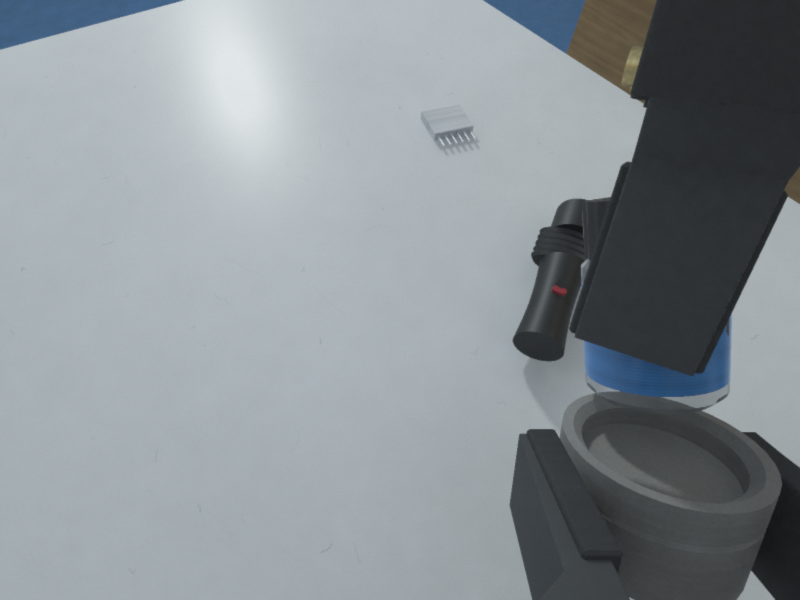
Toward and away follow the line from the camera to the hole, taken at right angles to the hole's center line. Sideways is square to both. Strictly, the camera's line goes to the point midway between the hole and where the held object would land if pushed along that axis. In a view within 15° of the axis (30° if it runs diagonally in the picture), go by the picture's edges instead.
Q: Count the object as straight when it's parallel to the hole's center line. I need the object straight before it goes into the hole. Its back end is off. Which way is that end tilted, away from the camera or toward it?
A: Away from the camera.

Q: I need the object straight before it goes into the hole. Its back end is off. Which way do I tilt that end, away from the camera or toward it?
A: Toward the camera.

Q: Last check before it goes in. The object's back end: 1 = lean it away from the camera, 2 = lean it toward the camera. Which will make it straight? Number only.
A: 2

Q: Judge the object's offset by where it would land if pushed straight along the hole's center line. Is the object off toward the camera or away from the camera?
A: away from the camera

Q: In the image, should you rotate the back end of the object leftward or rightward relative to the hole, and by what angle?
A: Rightward, 11°

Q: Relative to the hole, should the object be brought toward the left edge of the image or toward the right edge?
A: It should be brought toward the right edge.
